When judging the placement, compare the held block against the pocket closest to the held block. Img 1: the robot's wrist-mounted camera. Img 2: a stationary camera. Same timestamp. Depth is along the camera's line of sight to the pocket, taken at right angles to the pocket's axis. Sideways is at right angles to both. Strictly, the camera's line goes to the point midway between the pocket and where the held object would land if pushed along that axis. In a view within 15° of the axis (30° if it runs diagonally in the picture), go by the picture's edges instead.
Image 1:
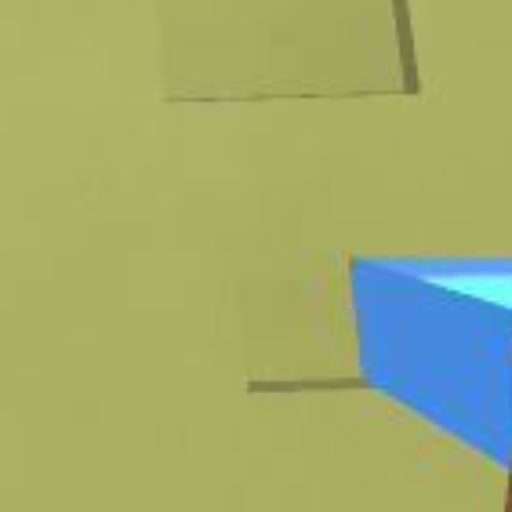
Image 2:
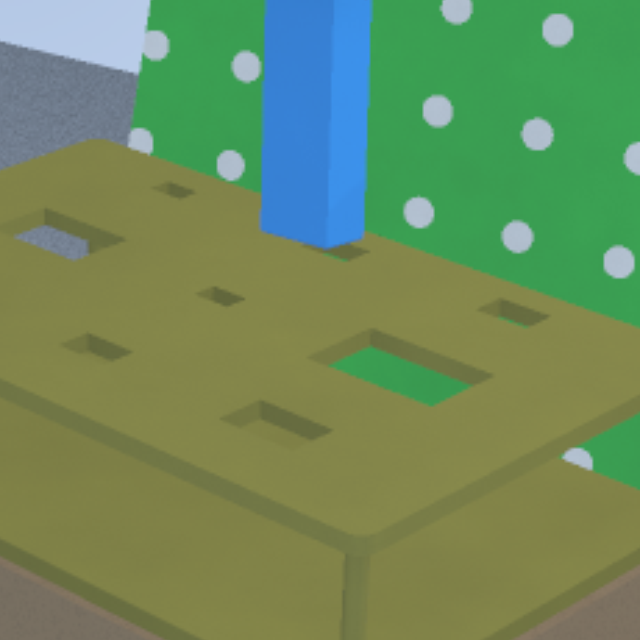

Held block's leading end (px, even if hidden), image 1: (448, 316)
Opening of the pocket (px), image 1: (320, 333)
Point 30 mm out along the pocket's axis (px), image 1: (433, 406)
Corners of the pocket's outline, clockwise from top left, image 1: (236, 281), (392, 275), (406, 386), (247, 393)
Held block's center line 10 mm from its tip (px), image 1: (491, 333)
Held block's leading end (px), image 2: (311, 236)
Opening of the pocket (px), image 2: (276, 424)
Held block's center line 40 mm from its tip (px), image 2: (316, 45)
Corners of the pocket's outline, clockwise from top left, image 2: (218, 418), (260, 399), (334, 430), (292, 450)
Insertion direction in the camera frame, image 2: [0.00, 0.91, 0.42]
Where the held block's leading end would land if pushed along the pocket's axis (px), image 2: (304, 406)
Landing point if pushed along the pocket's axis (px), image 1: (300, 245)
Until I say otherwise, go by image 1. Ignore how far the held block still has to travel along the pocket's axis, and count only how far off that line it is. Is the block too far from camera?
No
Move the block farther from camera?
Yes
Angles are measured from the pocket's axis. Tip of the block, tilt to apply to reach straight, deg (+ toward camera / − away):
7°
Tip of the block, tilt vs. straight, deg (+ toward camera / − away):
-7°
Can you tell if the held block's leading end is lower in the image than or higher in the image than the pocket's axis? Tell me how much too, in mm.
Higher, 9 mm
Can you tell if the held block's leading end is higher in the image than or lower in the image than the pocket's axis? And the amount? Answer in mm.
Higher, 9 mm
